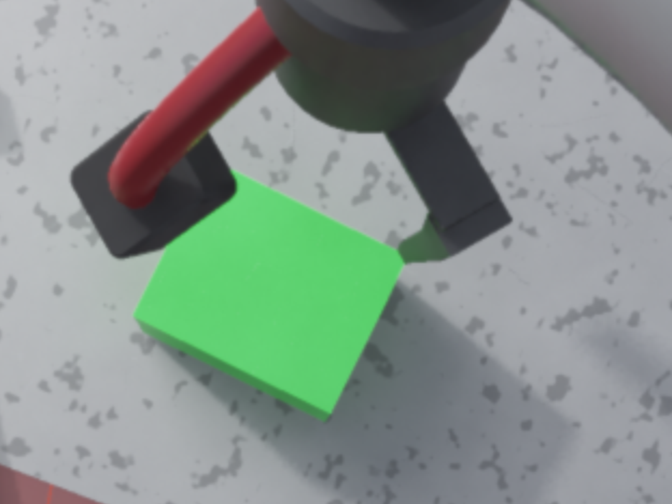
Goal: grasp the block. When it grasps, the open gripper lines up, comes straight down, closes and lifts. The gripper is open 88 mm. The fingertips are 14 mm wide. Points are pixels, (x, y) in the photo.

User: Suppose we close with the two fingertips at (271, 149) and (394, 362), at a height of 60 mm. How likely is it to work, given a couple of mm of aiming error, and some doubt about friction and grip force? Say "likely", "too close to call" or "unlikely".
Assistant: unlikely
